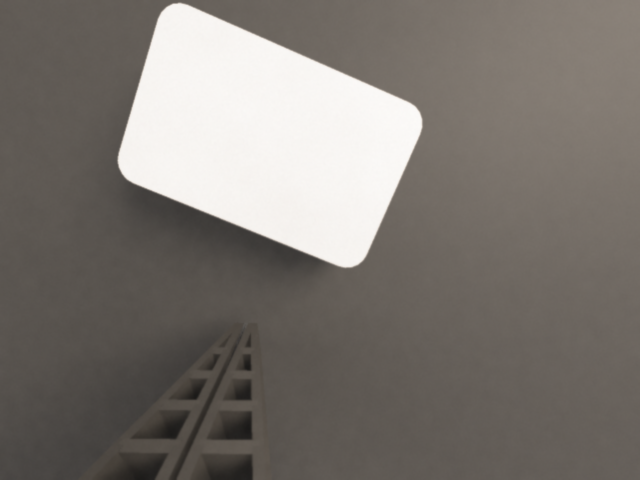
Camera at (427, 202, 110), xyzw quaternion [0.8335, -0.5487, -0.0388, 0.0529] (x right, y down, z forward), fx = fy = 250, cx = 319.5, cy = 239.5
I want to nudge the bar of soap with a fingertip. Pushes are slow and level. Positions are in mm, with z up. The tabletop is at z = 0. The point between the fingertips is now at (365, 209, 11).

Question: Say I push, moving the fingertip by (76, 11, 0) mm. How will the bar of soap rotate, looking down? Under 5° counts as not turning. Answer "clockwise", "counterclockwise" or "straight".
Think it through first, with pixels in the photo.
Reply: The push goes from (248, 336) to (292, 153).
In the photo, it goes mostly up.
The center of mass is at (275, 152).
The push's line passes right of the center of mass.
Pushing up, right of the center of mass, turns it counterclockwise.
Answer: counterclockwise
